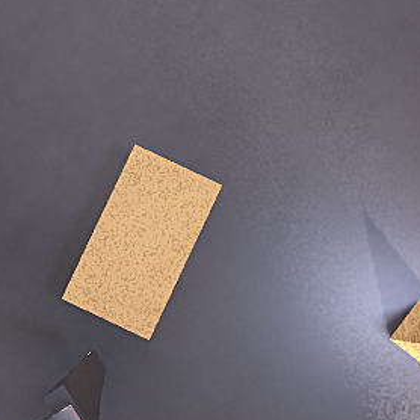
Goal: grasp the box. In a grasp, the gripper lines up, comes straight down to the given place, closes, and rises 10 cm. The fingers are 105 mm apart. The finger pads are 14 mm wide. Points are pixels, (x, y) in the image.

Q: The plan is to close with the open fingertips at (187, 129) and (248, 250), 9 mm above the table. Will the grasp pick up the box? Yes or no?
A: No
